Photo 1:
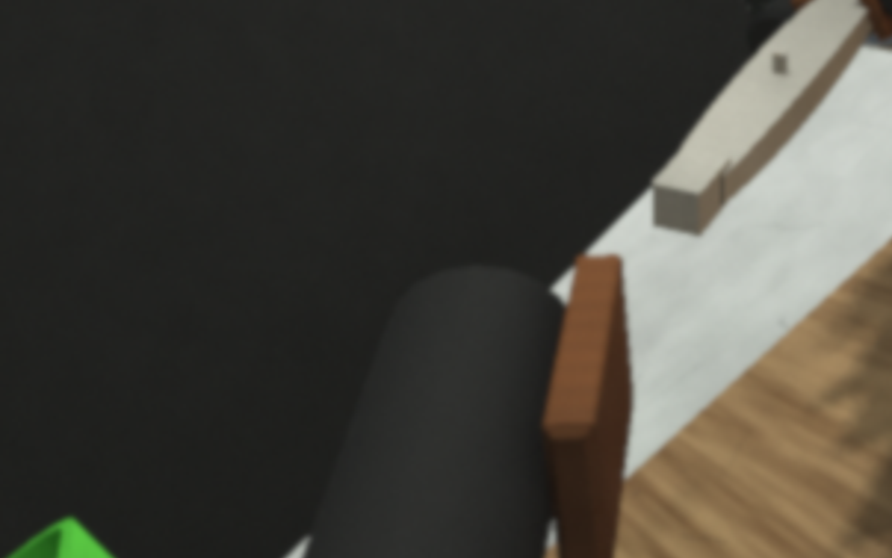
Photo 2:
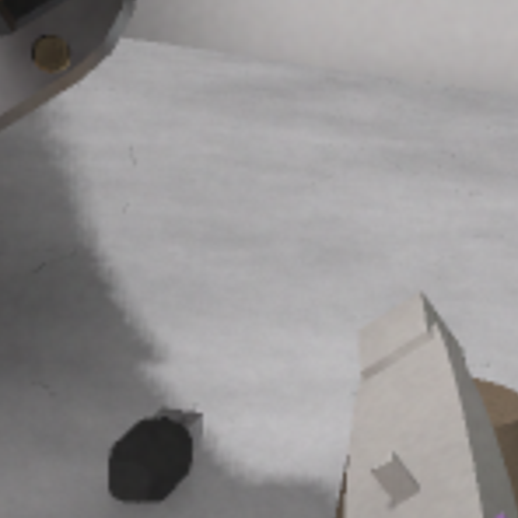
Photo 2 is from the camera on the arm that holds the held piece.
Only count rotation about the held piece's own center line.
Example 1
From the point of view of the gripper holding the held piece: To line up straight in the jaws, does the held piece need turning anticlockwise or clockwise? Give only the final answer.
clockwise
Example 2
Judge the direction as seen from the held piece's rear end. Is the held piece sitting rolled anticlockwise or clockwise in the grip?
anticlockwise
